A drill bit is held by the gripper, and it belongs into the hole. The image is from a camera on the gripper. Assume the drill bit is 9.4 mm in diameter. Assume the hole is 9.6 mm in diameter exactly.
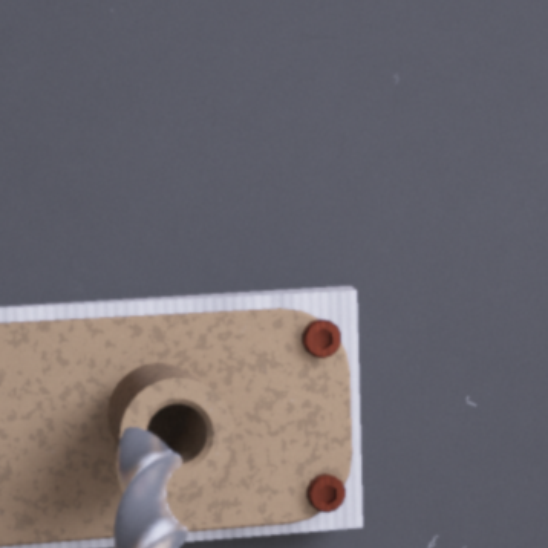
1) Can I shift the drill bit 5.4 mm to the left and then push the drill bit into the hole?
Not yet. That move goes the wrong way. Swing the drill bit's back end 6° to the right and 12° toward the top of the picture, pivoting on its leading end. Shift the drill bit 5.4 mm to the right. Then guide it straight in.
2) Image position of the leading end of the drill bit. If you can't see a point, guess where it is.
x=149, y=448
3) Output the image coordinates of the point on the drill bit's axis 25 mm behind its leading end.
x=151, y=521
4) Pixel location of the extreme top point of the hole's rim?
x=177, y=404
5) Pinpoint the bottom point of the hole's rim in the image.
x=177, y=465
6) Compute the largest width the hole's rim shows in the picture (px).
62 px
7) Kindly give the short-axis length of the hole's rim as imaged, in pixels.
61 px
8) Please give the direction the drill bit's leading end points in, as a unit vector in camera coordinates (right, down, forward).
[-0.05, -0.32, 0.95]
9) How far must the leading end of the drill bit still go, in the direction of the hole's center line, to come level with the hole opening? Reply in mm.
Unclear when looking along the axis: probably 0 to 15 mm. A look from the side would settle it.
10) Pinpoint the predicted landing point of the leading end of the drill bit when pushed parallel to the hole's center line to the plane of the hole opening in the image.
x=142, y=439
